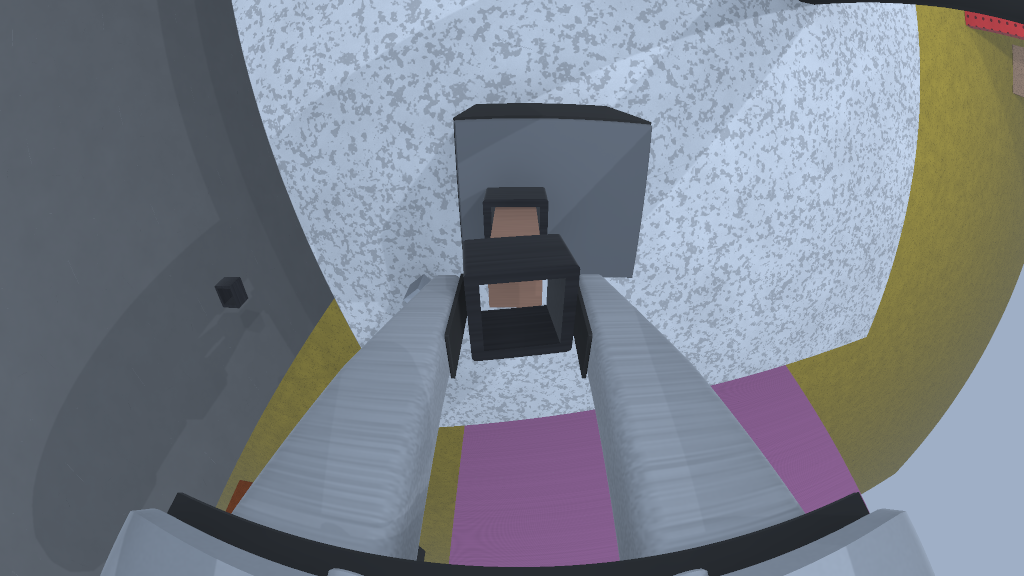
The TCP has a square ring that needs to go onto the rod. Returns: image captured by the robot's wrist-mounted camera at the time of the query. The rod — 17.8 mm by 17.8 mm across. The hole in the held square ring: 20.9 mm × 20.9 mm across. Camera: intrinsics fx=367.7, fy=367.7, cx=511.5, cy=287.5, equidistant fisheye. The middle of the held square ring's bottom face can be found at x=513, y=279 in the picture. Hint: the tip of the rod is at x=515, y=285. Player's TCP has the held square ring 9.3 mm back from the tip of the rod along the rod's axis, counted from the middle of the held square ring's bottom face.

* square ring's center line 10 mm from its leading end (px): x=518, y=298
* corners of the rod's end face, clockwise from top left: x=486, y=261, x=543, y=261, x=541, y=307, x=489, y=307
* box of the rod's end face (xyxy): [486, 261, 543, 307]
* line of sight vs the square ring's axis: 32.2°
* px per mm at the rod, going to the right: 3.1
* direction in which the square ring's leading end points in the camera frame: [-0.13, -0.53, 0.83]
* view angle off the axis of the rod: 31.9°
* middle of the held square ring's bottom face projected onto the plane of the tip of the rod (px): x=513, y=264
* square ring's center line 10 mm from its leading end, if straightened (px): x=512, y=298
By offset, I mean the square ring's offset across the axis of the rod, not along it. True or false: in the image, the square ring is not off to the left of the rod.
False
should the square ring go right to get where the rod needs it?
yes
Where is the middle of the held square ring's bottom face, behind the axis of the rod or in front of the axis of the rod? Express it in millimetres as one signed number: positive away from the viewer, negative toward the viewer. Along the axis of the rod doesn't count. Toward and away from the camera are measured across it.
-8
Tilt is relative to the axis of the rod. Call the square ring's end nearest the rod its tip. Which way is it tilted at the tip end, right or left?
left
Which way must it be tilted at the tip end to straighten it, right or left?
right
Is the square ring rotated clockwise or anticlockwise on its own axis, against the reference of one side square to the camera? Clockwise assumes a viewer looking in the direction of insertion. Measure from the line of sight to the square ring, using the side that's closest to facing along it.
clockwise
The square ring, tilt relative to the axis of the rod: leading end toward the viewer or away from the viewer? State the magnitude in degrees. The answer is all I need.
0.3° toward
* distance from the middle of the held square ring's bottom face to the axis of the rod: 8 mm
